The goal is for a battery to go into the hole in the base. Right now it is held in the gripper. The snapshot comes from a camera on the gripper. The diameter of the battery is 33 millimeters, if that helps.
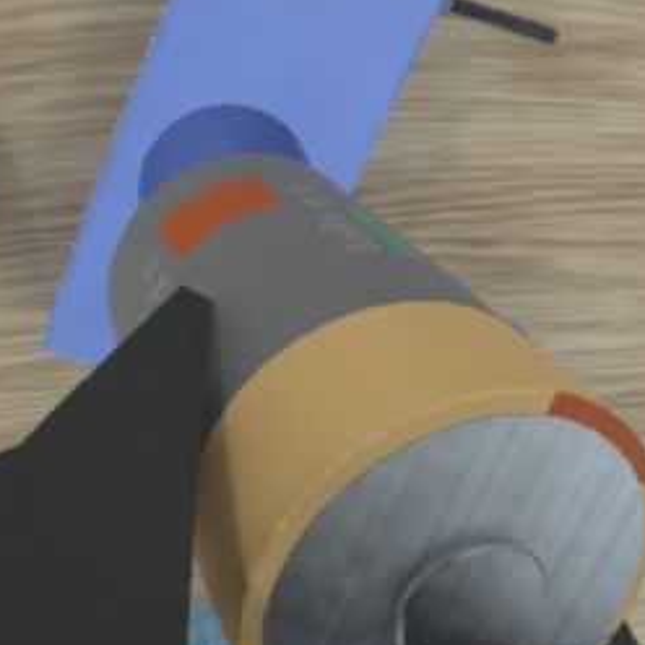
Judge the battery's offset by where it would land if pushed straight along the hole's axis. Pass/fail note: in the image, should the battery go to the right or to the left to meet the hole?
To the right

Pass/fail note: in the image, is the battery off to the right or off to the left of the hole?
Off to the left

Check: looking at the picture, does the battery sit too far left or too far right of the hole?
Too far left

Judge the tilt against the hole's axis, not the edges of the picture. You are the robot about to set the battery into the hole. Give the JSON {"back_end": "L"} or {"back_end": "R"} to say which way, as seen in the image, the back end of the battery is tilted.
{"back_end": "R"}

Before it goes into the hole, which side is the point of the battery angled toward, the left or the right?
It's angled toward the left.

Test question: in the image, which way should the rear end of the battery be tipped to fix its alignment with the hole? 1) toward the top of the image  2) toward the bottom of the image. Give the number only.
1

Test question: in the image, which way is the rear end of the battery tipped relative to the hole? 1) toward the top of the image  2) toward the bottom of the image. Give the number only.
2

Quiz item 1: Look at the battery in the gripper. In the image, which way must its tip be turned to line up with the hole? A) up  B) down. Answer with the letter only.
B

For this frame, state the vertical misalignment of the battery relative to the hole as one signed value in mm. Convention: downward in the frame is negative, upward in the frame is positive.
+5.1 mm

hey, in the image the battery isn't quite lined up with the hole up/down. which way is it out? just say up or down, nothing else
up
